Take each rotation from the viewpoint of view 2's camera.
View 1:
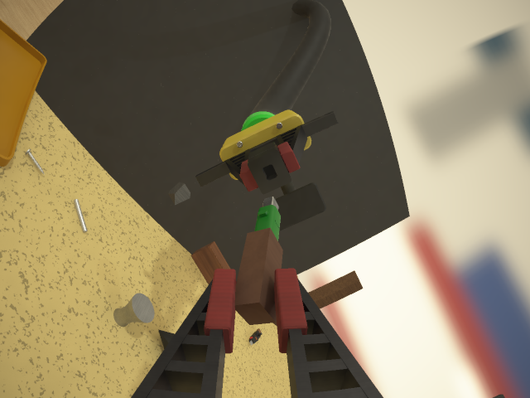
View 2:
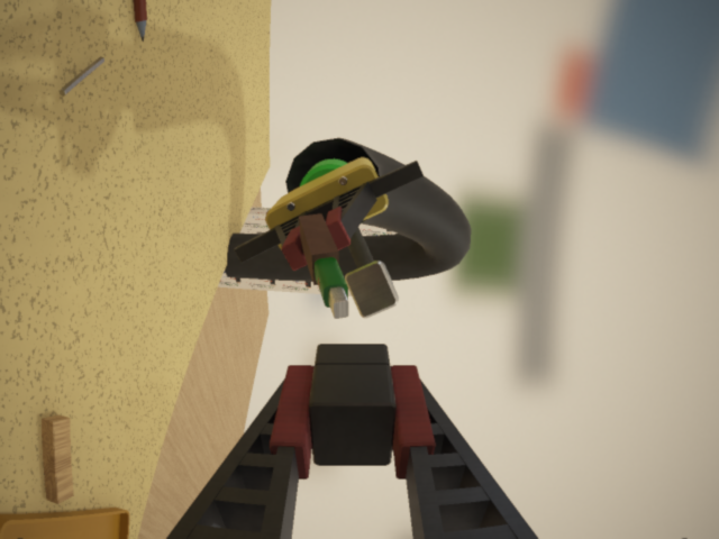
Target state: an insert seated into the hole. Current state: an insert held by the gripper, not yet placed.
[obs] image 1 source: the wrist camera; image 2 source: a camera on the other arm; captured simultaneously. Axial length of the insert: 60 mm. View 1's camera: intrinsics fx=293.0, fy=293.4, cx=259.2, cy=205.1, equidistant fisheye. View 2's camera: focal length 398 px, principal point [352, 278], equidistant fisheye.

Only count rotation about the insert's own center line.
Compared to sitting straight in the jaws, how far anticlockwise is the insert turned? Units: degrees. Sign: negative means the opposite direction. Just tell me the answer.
-25
